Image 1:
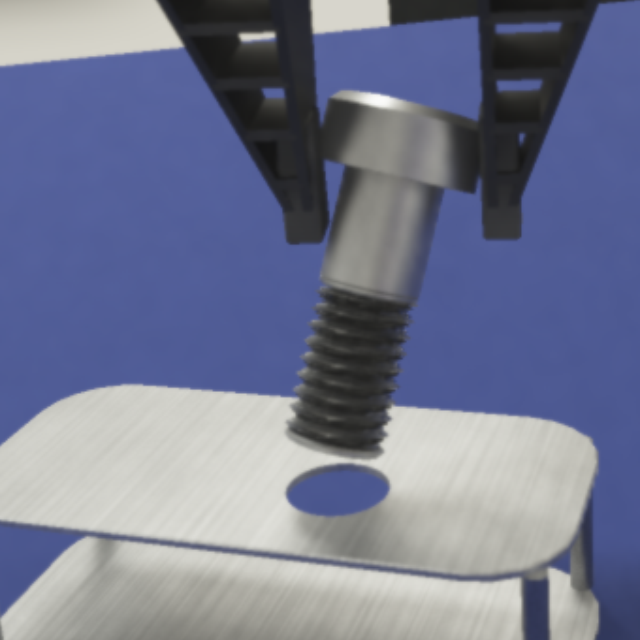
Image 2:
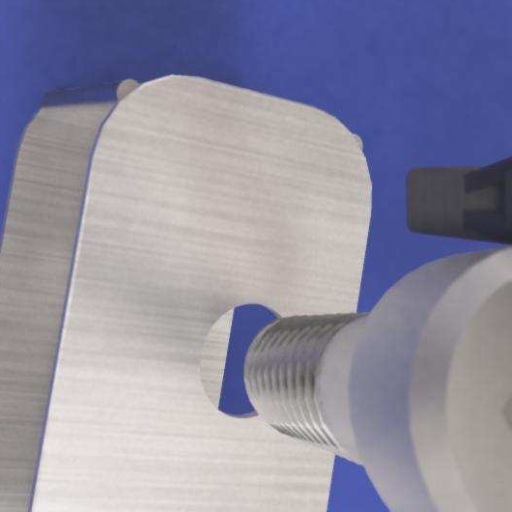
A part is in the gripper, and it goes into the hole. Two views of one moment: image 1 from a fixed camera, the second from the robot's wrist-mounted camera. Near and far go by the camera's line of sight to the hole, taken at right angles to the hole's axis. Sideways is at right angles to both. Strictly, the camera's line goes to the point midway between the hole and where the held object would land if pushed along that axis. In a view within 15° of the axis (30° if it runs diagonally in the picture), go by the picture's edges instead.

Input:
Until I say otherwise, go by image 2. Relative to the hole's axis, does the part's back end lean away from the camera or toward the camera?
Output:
Toward

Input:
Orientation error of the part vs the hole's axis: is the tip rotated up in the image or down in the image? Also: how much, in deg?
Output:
Down, 5°

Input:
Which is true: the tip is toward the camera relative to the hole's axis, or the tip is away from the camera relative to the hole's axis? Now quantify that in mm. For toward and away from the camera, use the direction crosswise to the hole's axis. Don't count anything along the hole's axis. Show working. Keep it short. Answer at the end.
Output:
Image 2: tip at [299, 376], hole at [248, 360]
Image 1: tip at [333, 445], hole at [337, 488]
Let g be the gap along the axis, d the offset away from image 2's camera, and s the offset downward in image 2
s ≈ -1.1 mm
In image 2 it looks 8.3 mm out along the axis: 0.64 g + 0.77 d = 8.3
In image 1 it looks 8.1 mm out along the axis: 0.87 g - 0.4 d + 0.29 s = 8.1
Solving: g = 10.6 mm, d = 2.0 mm
=> Away, 2.0 mm
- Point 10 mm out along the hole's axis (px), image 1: [334, 443]
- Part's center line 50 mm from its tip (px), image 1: [391, 189]
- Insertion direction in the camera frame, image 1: [0.05, 0.94, 0.34]
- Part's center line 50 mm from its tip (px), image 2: [488, 407]
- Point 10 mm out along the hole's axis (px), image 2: [286, 377]
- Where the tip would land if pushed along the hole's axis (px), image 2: [259, 358]
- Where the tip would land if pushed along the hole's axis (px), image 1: [337, 494]
